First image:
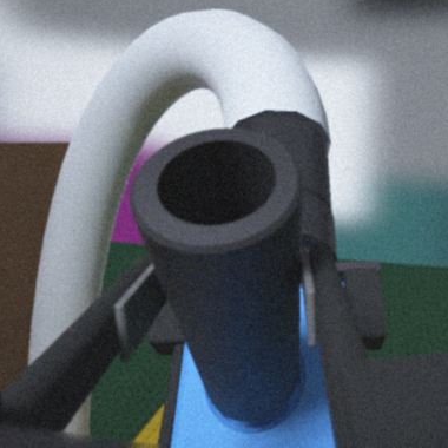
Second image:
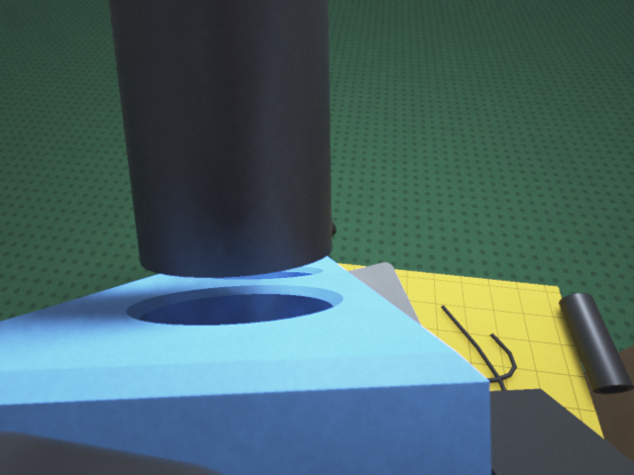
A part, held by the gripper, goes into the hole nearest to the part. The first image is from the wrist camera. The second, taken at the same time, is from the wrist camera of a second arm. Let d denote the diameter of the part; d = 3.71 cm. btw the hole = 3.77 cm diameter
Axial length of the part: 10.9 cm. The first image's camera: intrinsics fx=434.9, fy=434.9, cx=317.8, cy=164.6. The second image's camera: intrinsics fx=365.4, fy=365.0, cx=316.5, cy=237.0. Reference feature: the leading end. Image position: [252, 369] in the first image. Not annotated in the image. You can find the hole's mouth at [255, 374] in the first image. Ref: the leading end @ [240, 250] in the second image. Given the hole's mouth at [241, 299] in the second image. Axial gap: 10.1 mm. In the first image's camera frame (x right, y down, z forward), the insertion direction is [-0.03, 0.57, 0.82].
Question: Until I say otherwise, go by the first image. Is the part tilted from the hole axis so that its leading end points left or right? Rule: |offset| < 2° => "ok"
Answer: ok

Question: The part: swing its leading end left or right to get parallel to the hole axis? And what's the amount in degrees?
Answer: right, 0.3°

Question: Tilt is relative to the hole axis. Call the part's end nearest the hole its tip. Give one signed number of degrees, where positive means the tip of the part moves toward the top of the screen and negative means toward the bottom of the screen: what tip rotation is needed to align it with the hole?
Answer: 10.5

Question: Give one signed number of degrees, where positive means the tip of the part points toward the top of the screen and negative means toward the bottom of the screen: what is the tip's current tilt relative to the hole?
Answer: -10.5

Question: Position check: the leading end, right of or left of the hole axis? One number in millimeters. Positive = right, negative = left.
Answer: -0.3
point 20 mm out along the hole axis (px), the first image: [250, 364]
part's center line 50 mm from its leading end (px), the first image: [241, 308]
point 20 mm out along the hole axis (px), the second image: [238, 201]
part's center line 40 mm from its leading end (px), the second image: [226, 35]
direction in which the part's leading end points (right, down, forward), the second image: [0.02, 0.98, 0.19]
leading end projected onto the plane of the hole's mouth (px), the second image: [242, 299]
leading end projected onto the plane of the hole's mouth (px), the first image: [254, 373]

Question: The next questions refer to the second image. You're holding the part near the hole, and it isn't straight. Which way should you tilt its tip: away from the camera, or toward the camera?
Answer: toward
